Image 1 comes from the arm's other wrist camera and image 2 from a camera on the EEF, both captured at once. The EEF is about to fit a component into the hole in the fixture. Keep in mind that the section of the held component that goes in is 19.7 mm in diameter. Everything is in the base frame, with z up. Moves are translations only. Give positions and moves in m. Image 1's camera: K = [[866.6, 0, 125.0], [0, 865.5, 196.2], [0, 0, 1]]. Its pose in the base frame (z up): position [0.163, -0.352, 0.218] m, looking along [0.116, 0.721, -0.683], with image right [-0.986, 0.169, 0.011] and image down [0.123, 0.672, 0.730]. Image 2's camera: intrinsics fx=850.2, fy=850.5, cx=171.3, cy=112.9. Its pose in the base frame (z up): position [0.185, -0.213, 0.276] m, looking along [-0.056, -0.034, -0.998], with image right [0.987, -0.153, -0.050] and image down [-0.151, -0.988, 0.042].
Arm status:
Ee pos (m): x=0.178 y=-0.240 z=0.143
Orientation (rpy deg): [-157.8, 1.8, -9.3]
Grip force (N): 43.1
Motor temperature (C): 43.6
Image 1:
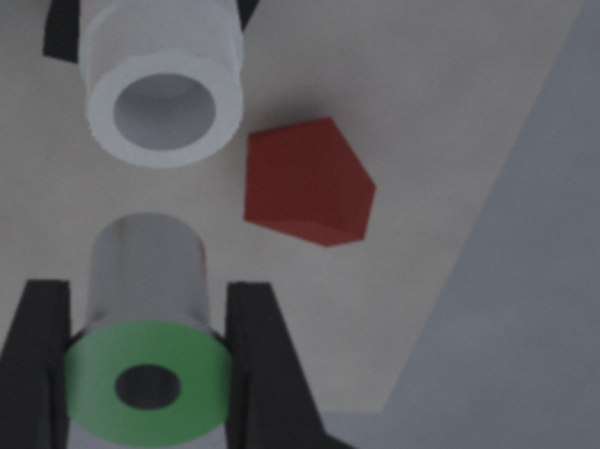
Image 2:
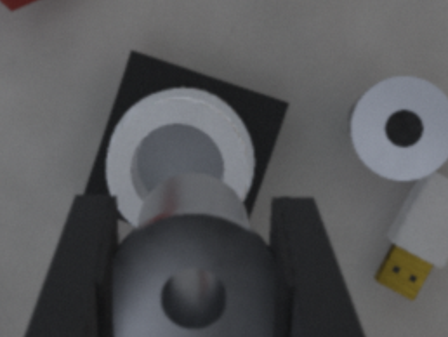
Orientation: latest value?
[-157.8, 1.8, -9.3]
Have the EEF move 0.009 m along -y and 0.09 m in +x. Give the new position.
x=0.268 y=-0.249 z=0.143
